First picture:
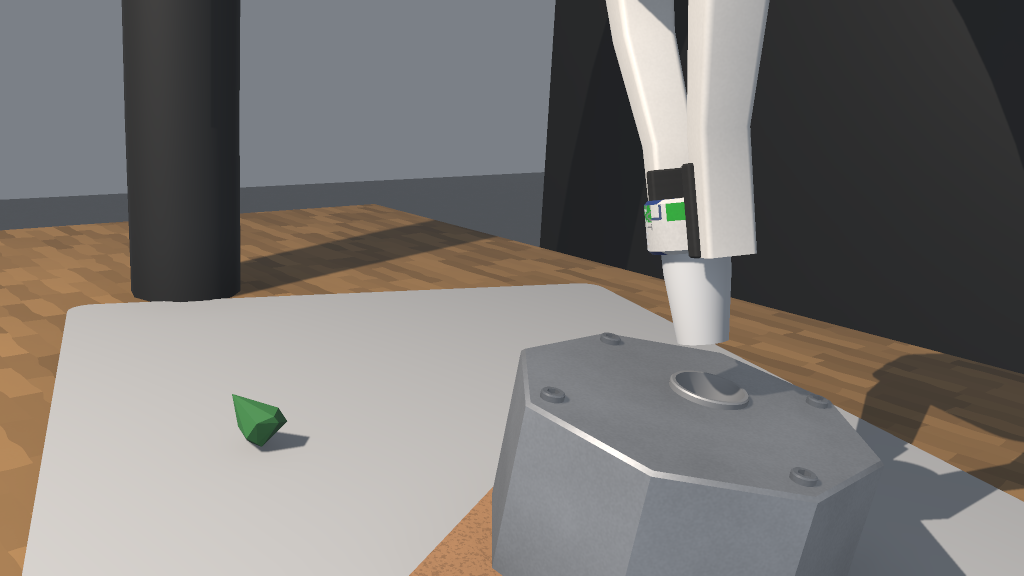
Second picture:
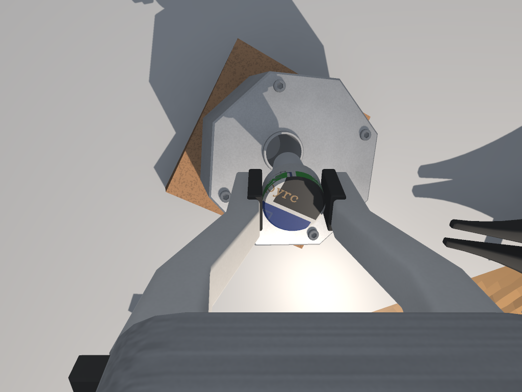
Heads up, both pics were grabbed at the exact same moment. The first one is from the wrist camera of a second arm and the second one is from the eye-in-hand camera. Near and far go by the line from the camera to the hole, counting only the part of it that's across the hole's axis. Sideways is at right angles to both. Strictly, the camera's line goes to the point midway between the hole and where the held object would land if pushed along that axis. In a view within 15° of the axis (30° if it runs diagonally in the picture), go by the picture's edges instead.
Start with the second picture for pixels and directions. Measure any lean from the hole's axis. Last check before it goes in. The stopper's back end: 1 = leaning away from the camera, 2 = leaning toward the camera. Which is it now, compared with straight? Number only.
2
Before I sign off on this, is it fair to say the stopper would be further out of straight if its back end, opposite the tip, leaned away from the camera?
No
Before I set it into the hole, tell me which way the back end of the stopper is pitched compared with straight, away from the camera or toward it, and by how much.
Toward the camera by 6°
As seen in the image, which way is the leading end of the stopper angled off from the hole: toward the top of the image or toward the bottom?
top
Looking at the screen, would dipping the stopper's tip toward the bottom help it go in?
Yes
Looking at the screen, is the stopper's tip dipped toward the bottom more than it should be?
No
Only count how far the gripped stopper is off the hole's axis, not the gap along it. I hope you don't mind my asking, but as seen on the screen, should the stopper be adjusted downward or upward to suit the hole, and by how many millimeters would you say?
Upward, 5 mm
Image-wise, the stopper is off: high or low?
Low
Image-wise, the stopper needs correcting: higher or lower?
Higher
